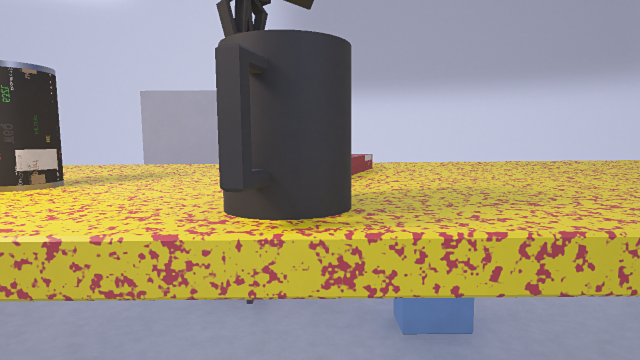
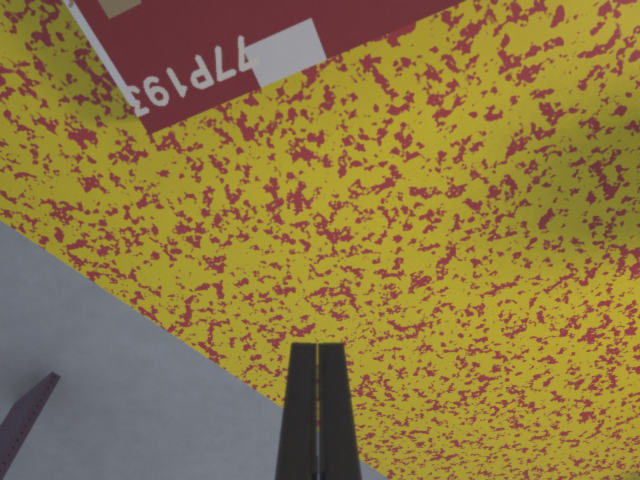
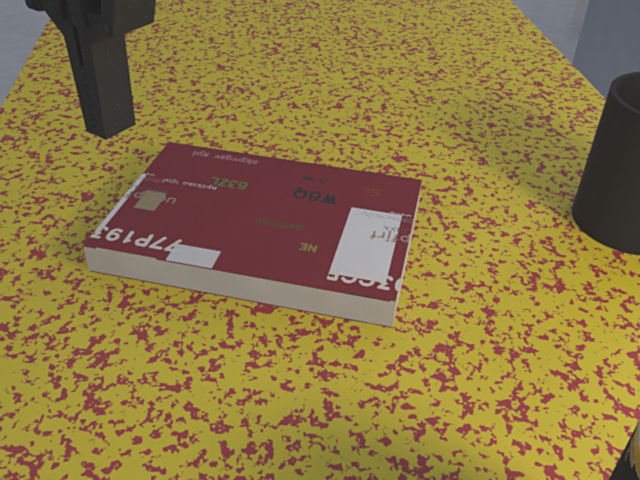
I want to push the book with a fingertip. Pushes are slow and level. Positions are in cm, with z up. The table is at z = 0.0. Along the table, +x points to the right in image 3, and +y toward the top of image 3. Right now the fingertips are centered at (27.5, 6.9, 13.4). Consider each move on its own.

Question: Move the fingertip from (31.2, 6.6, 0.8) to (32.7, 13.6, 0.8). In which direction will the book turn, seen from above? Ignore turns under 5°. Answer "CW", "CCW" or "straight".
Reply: straight

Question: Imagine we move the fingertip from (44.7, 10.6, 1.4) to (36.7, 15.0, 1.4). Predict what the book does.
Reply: It slides along with almost no turn.
